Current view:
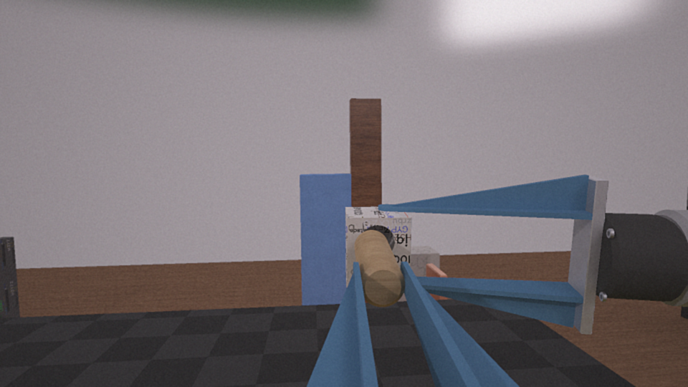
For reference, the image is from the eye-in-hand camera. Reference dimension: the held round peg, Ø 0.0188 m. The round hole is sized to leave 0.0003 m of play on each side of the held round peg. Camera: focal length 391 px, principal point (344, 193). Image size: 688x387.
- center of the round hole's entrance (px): (377, 242)
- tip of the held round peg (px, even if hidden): (371, 245)
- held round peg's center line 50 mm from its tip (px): (380, 278)
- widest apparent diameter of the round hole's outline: 35 px
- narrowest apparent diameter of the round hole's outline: 33 px
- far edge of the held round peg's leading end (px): (374, 257)
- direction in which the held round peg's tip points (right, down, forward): [-0.01, -0.15, 0.99]
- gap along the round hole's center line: 0.3 mm
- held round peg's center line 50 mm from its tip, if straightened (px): (380, 280)
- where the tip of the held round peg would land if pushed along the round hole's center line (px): (370, 245)

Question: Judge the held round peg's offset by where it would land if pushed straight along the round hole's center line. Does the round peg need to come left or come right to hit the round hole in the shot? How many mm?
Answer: Right, 4.0 mm

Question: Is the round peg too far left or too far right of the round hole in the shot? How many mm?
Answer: Left, 4.0 mm

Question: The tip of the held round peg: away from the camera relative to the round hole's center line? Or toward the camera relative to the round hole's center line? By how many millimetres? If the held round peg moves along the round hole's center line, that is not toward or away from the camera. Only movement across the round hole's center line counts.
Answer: away, 0.9 mm
